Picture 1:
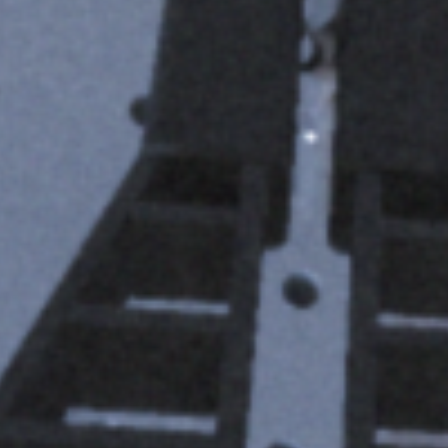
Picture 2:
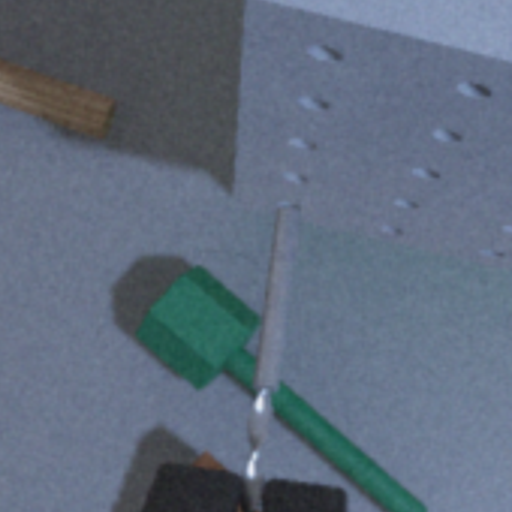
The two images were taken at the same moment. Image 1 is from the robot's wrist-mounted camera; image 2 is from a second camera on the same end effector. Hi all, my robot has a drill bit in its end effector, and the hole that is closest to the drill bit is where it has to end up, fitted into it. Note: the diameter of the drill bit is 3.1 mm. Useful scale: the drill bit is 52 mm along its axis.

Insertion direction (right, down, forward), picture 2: [0.20, -0.97, 0.13]
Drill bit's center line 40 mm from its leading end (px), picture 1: (320, 44)
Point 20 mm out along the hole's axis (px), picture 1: (320, 210)

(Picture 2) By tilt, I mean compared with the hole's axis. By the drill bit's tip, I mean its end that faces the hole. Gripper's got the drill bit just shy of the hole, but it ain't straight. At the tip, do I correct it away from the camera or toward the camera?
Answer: Toward

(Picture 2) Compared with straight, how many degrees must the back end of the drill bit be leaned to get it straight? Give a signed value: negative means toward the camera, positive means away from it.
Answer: +6°
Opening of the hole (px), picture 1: (301, 289)
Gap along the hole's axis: 13.1 mm
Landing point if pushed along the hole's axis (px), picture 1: (305, 260)

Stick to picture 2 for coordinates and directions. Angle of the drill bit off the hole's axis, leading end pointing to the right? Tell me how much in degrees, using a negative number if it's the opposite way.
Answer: -4

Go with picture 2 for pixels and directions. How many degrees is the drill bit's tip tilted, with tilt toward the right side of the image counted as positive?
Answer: -4°
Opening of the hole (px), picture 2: (313, 103)
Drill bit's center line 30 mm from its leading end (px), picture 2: (257, 442)
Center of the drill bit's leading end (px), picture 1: (317, 208)
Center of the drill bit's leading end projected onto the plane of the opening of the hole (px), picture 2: (310, 111)
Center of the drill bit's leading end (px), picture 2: (289, 209)
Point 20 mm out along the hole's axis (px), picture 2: (279, 257)
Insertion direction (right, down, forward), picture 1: [-0.07, 0.40, 0.91]

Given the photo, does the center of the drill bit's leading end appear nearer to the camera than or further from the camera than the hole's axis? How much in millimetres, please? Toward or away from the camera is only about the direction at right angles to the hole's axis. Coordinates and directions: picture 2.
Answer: Further, 3.2 mm

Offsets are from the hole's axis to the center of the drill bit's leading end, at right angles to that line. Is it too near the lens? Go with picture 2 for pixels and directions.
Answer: No

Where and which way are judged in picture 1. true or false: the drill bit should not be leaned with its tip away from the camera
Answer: true

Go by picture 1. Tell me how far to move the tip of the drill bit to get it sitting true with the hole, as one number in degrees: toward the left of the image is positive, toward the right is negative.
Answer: 4°
